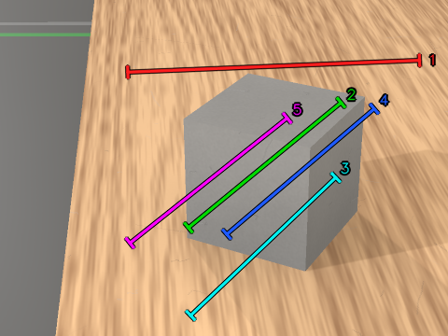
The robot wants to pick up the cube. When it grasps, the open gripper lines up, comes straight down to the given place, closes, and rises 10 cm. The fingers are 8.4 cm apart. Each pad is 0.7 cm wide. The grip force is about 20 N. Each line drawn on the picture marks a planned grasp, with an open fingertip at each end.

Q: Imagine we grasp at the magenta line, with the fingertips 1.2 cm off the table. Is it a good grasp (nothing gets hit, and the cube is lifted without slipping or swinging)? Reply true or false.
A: true
